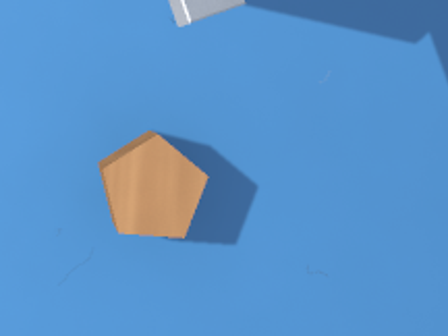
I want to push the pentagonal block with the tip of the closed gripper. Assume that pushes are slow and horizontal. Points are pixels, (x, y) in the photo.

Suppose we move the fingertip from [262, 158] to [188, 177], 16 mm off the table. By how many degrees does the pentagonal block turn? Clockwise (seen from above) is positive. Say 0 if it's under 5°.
0
